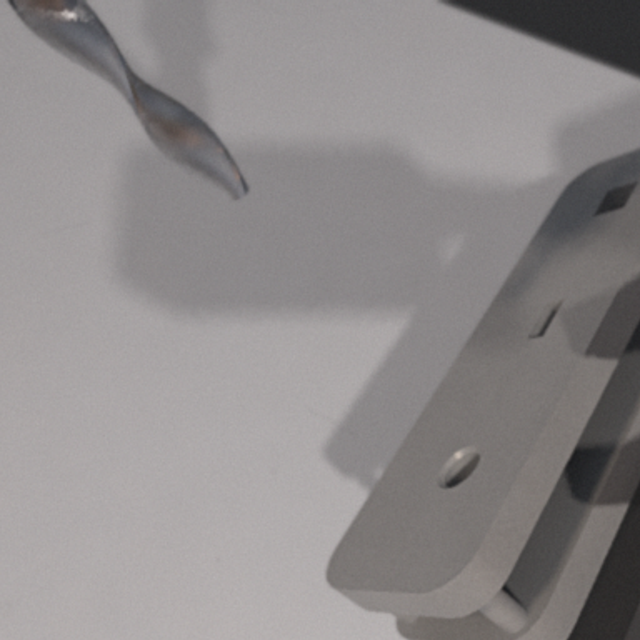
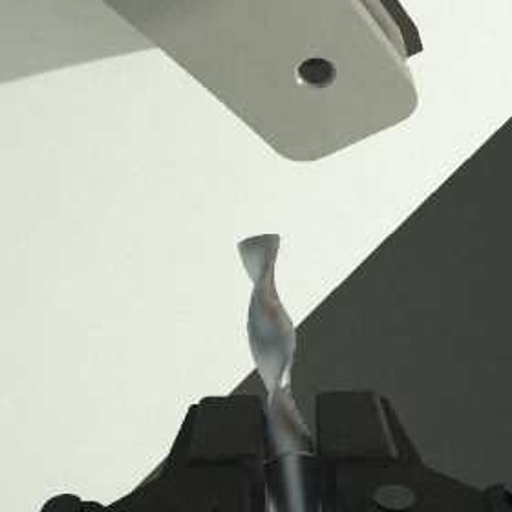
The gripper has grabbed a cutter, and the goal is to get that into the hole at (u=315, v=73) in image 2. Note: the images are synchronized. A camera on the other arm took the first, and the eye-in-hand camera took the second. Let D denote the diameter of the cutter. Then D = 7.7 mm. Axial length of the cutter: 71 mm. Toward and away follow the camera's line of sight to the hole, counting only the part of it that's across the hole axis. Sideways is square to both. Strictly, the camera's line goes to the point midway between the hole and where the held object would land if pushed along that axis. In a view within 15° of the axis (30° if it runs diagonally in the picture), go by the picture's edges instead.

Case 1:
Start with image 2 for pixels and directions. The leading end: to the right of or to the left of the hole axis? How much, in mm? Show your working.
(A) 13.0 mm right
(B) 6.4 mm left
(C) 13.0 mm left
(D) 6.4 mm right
Leading end at (258, 241), hole at (315, 73)
Gap along the axis ≈ 52.1 mm
Pushed straight in, it lands at (256, 54)
Its miss has a component of 57.7 px to the left
Scale that way ≈ 4.45 px/mm
Offset = 57.7 / 4.45 = 13.0 mm
Answer: C
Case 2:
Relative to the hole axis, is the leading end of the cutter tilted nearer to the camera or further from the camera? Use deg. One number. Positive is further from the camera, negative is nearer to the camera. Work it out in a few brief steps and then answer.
If it were straight, the cutter would be seen about 54° from end-on
It's seen about 55° from end-on
Its back end leans 55 - 54 = 1° further from the camera, so its leading end points nearer to the camera
Answer: -1
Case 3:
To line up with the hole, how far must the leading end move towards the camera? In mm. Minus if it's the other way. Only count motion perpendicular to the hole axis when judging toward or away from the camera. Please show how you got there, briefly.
Image 2: leading end at (258, 241), hole at (315, 73)
Image 1: leading end at (238, 192), hole at (459, 467)
Let g be the gap along the axis, d the offset away from image 2's camera, and s the offset to the right in image 2
s ≈ -13.0 mm
In image 2 it looks 27.6 mm out along the axis: 0.64 g + 0.77 d + 0.05 s = 27.6
In image 1 it looks 51.8 mm out along the axis: 0.88 g + 0.03 d - 0.47 s = 51.8
Solving: g = 52.1 mm, d = -6.7 mm
Answer: -6.7
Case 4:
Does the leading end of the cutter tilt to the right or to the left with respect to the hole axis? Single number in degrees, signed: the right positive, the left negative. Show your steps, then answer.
Leading end at (258, 241)
30 mm back along its center line: (281, 402)
If it were straight, that would be at (262, 403)
The difference has a component of 19.1 px to the right
At about 6.59 px/mm, that's 19.1 / 6.59 = 2.9 mm
Its back end leans asin(2.9 / 30) = 6° that way, so its leading end points to the left
Answer: -6
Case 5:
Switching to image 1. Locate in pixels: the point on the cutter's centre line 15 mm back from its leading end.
(150, 106)
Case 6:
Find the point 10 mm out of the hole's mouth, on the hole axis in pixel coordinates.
(420, 430)
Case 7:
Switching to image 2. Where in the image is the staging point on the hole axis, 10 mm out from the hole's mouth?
(318, 101)
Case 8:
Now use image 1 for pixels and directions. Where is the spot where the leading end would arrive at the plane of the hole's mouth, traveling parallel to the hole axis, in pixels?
(464, 417)
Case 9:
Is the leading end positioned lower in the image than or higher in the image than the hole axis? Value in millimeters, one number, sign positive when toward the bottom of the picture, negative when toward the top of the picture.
-7.2
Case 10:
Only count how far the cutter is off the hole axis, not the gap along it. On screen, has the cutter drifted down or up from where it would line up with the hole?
Up
